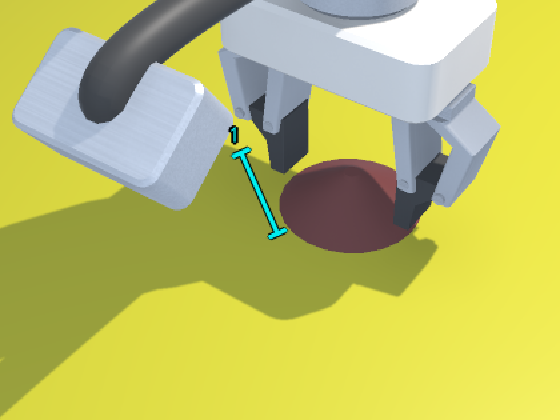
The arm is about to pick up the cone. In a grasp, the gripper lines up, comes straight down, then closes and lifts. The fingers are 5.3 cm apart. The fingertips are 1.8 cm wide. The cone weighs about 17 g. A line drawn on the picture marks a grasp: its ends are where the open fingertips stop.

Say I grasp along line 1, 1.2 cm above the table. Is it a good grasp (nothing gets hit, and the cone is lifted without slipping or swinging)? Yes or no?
No
